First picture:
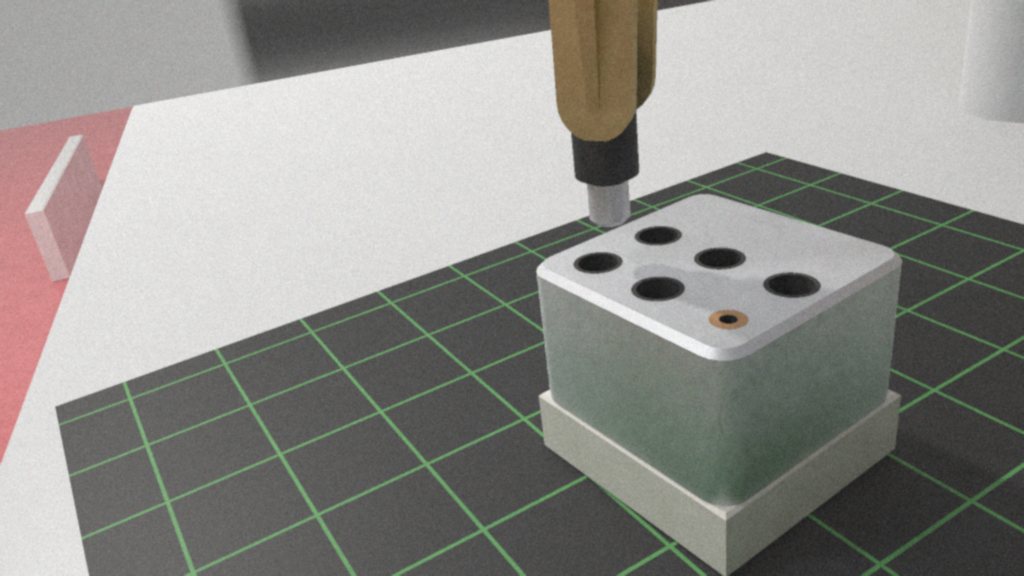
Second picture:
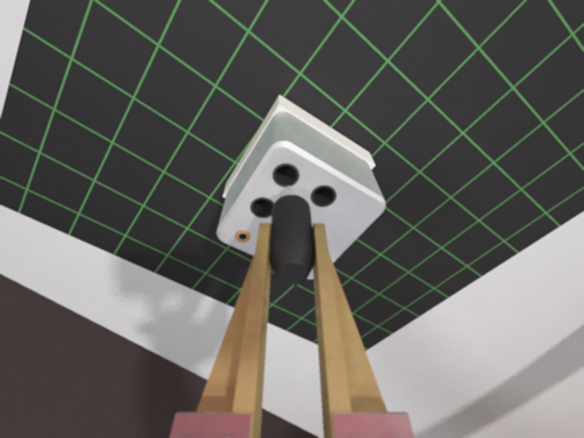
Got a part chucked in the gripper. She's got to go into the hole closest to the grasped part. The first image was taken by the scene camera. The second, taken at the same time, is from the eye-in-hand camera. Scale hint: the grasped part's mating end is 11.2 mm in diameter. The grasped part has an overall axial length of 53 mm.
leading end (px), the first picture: (610, 221)
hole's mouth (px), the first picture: (597, 262)
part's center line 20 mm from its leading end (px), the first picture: (605, 151)
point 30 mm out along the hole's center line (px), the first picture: (590, 160)
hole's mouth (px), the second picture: (285, 175)
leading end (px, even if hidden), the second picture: (290, 194)
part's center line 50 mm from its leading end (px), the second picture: (292, 267)
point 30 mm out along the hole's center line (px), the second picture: (286, 209)
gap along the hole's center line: 11.8 mm
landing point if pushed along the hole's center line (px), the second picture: (290, 181)
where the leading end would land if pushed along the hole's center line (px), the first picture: (612, 259)
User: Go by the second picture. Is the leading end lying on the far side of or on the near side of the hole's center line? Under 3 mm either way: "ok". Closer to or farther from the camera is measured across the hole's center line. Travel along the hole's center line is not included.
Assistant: far side
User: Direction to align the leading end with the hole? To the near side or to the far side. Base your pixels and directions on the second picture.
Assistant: near side
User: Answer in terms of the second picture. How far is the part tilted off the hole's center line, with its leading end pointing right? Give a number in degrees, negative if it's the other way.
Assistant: 0
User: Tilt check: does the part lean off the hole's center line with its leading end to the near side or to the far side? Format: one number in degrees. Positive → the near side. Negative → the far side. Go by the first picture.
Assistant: 0
